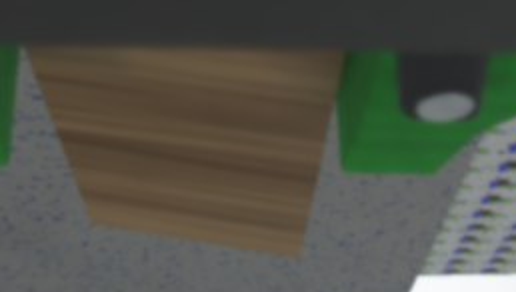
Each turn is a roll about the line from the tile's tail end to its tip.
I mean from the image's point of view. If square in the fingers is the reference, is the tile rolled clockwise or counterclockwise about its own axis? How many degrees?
clockwise, 10°
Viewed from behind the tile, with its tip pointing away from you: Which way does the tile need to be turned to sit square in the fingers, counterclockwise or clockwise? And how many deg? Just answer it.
counterclockwise, 10°
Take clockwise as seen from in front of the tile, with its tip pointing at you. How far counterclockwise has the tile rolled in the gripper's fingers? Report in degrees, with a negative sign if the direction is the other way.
10
